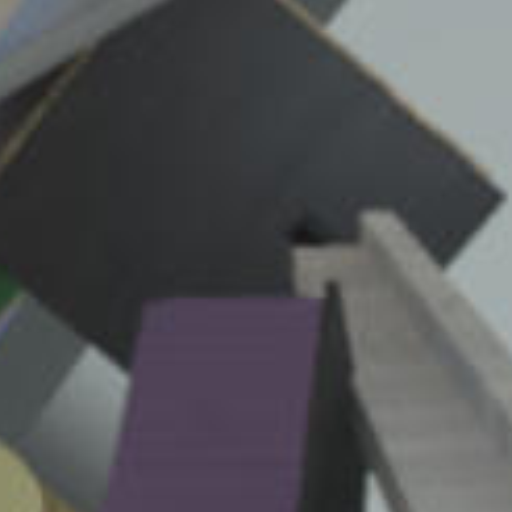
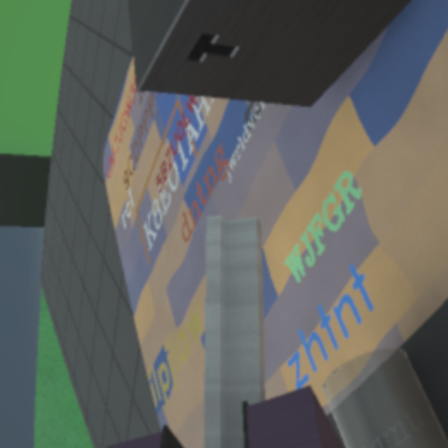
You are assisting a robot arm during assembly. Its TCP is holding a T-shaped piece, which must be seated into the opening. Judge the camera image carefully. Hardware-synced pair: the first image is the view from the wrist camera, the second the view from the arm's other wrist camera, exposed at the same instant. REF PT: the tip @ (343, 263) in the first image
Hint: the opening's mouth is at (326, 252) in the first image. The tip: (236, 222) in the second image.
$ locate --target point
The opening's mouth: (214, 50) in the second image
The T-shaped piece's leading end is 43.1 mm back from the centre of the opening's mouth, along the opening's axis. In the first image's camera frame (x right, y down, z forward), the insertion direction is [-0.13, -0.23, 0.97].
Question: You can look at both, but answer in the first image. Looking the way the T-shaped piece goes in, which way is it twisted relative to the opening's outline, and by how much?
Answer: Counterclockwise, 42°
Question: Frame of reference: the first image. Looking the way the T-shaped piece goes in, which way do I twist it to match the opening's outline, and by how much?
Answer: Clockwise, 42°
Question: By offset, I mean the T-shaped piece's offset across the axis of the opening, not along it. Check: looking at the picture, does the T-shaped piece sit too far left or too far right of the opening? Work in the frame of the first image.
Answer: Too far right
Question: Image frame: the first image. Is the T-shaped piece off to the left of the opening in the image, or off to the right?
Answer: It's off to the right.
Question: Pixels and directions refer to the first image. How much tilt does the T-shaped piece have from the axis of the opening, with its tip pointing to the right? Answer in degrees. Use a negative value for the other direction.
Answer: -8
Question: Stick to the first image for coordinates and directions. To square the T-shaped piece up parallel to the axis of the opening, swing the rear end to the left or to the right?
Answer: Left
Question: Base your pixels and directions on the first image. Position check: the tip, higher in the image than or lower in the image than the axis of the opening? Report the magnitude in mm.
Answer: Higher, 3.7 mm
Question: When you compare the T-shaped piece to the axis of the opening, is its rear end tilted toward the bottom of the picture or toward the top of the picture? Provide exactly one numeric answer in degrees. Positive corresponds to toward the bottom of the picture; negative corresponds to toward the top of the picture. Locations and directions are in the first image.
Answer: 5
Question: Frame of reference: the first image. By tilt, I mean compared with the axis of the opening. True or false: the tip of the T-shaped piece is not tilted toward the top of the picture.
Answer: False
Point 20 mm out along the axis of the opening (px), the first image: (321, 271)
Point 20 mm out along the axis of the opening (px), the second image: (227, 120)
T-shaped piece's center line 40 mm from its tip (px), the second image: (237, 407)
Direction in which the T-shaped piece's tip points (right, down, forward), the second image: [0.00, -0.85, 0.53]
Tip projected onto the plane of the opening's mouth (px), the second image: (207, 61)
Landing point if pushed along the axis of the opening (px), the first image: (349, 223)
